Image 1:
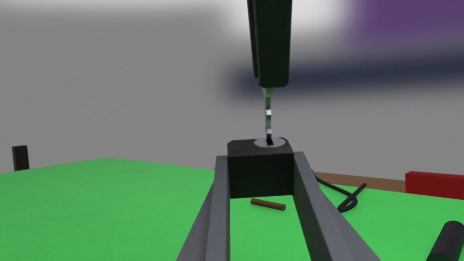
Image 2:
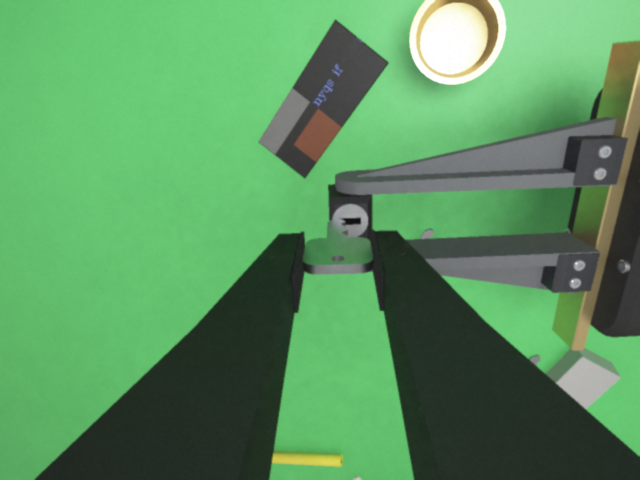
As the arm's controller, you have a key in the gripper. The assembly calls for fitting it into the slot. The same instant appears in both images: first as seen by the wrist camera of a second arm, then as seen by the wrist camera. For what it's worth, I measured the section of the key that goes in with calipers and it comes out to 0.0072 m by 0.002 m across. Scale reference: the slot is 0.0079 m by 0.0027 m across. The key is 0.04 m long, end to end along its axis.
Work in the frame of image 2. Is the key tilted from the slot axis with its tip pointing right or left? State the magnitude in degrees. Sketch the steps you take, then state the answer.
Tip at [337, 221]
30 mm back along its center line: [337, 255]
If it were straight, that would be at [340, 254]
The difference has a component of 2.3 px left
At about 3.32 px/mm, that's 2.3 / 3.32 = 0.7 mm
Its tail end leans asin(0.7 / 30) = 1° that way, so its tip points right
Answer: right, 1°
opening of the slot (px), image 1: [269, 142]
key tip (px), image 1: [268, 138]
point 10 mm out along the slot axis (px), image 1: [269, 119]
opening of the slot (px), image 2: [350, 221]
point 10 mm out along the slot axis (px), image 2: [351, 231]
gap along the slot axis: 0.2 mm
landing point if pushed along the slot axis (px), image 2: [337, 221]
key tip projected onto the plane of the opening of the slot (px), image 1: [268, 138]
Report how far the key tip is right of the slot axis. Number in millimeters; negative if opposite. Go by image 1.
-0.3
